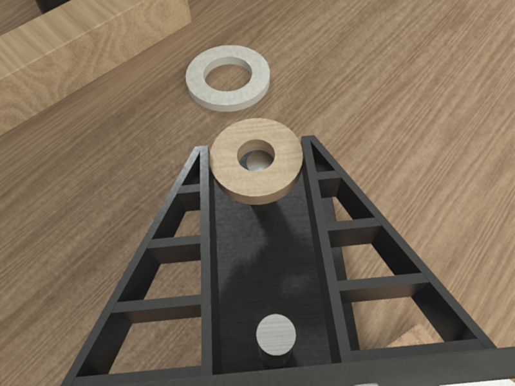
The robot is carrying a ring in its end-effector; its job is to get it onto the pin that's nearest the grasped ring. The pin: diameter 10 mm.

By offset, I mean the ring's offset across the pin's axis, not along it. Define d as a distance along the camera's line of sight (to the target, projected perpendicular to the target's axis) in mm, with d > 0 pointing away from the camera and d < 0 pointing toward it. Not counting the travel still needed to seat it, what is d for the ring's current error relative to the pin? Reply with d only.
-1.4
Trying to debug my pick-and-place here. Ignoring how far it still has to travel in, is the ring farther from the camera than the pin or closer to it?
Closer
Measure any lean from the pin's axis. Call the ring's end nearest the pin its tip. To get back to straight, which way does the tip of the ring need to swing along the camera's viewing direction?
Toward the camera
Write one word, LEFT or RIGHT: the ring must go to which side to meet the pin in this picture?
RIGHT
